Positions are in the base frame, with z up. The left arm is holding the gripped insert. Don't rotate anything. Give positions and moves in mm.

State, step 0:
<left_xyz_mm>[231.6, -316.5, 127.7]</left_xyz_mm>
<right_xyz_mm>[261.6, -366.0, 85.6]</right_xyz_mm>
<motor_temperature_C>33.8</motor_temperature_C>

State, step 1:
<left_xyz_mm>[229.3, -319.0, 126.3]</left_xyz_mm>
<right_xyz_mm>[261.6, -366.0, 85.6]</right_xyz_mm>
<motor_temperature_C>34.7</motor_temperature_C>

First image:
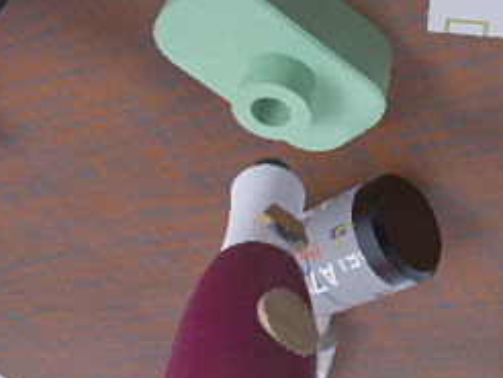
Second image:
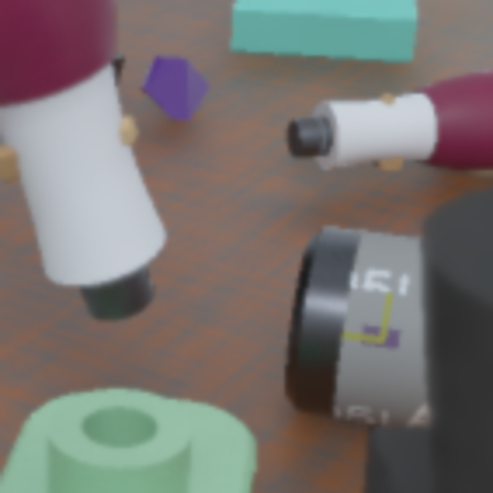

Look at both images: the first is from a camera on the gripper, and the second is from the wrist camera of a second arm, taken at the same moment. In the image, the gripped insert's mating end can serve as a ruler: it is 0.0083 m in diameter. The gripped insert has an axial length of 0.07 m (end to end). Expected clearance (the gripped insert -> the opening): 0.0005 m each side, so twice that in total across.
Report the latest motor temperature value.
34.7 C
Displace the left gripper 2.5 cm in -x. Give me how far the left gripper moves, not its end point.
[-25.0, 0.0, 0.0]
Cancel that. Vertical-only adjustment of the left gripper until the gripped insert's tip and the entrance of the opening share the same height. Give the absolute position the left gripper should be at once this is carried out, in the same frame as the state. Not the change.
[229.3, -319.0, 111.4]
